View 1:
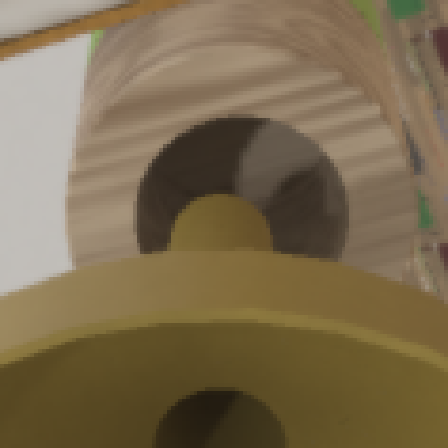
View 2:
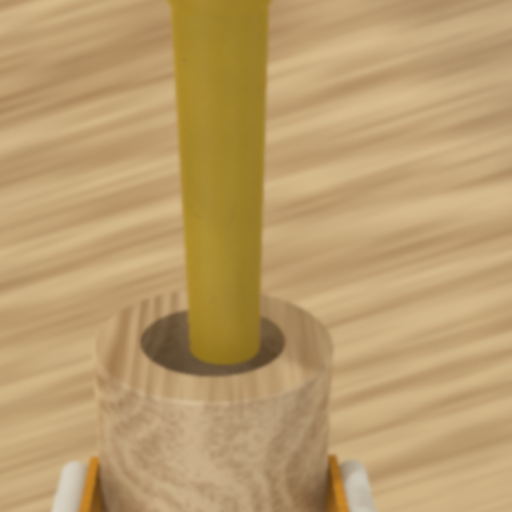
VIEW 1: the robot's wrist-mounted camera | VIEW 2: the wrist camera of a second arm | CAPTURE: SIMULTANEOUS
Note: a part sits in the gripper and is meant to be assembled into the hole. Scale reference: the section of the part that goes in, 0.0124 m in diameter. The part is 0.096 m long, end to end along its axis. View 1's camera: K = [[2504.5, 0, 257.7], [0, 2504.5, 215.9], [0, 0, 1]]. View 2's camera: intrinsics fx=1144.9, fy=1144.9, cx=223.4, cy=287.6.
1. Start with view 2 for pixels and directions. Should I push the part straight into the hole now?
Yes. It's lined up and straight, so slide it straight in.
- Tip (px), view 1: (220,241)
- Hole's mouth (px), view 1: (241,218)
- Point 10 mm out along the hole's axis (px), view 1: (242,254)
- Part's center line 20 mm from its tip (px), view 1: (220,316)
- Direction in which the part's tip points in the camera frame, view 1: [-0.01, -0.33, 0.94]
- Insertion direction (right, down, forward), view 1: [-0.02, -0.34, 0.94]
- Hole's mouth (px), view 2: (212,340)
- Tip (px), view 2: (224,347)
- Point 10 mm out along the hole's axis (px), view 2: (212,278)
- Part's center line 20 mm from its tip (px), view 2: (222,218)
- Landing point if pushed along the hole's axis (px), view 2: (224,348)
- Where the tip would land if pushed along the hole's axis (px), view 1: (220,240)
